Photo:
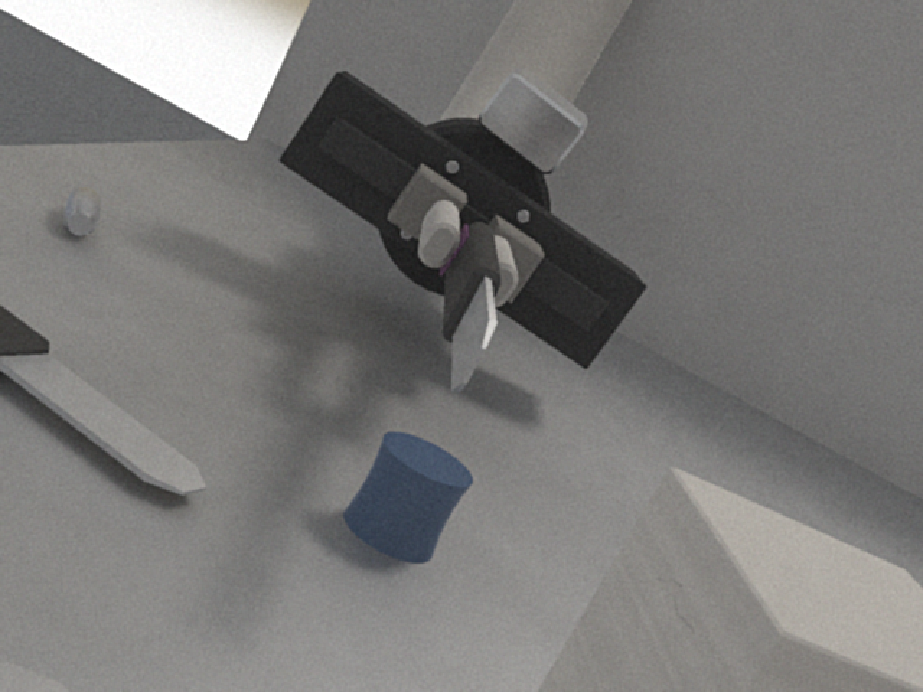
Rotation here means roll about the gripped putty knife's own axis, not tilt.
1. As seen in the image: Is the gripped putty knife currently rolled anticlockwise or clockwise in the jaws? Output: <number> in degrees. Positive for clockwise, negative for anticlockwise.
-7
